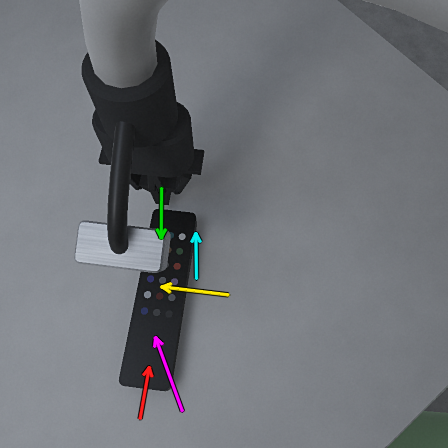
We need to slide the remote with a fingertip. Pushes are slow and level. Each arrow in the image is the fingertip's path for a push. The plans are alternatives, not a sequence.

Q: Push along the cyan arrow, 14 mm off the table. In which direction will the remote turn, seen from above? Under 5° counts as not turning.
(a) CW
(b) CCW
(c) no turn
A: c

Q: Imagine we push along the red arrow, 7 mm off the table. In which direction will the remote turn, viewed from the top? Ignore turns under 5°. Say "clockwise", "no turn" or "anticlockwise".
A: no turn

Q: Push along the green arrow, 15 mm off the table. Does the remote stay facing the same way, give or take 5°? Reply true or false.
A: true
